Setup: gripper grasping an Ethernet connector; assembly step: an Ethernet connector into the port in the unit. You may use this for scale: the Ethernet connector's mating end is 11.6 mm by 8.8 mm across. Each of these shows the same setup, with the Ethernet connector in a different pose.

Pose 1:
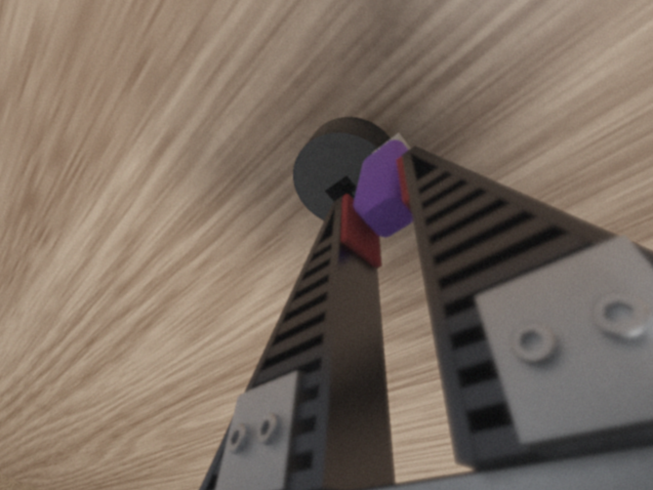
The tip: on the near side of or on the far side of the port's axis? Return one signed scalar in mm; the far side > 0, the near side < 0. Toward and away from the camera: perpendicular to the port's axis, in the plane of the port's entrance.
-23
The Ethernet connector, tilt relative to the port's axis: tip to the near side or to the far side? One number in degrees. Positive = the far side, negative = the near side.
5
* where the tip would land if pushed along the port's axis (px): (391, 149)
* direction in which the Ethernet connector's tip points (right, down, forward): [0.09, -0.53, 0.84]

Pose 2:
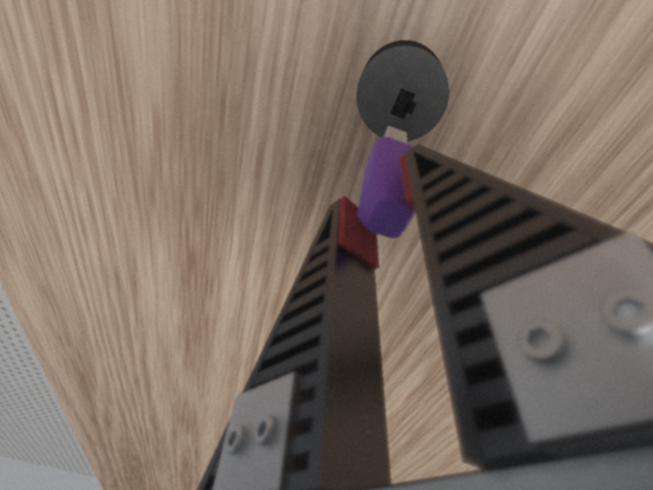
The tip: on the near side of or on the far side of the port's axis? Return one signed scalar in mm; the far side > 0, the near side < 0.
2
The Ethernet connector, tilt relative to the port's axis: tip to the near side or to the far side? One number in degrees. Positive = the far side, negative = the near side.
1
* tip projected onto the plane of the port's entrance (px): (393, 108)
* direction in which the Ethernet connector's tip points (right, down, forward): [0.09, -0.58, 0.81]

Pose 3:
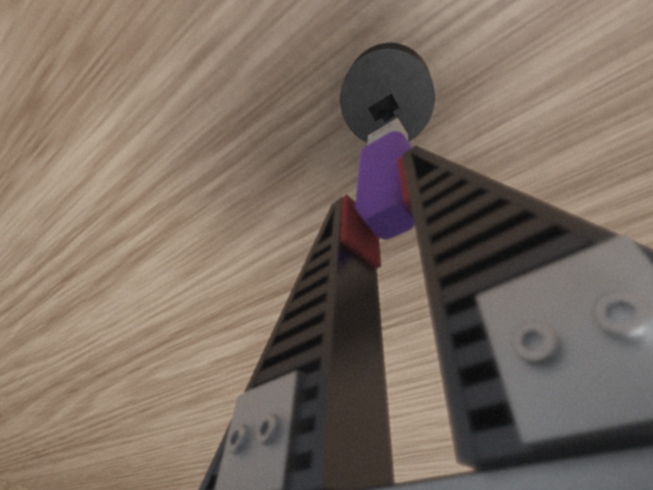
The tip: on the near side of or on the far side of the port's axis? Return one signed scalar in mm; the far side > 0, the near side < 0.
-2
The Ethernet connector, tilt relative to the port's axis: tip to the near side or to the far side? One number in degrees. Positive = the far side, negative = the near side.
-5
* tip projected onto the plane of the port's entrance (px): (390, 104)
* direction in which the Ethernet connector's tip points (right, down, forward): [0.05, -0.65, 0.75]
